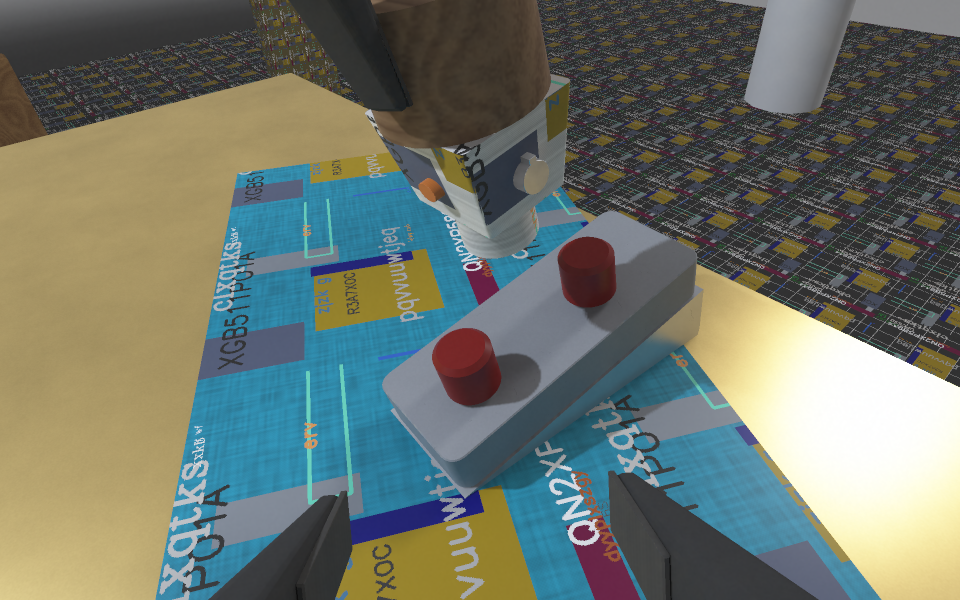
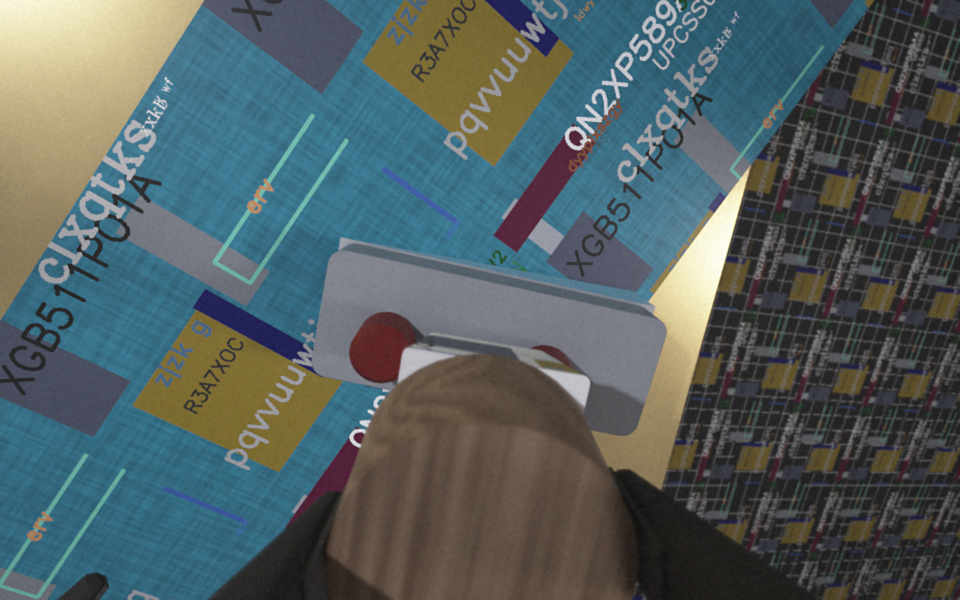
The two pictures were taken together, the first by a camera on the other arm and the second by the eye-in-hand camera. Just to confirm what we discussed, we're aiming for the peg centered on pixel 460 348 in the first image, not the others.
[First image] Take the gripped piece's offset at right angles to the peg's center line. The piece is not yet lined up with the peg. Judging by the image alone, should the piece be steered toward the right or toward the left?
Toward the left
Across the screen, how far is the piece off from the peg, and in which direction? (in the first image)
25 mm to the right
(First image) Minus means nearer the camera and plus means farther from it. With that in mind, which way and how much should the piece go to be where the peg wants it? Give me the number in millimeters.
-20 mm
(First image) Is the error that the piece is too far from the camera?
Yes
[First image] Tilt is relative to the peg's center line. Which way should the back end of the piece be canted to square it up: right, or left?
It should be canted right.
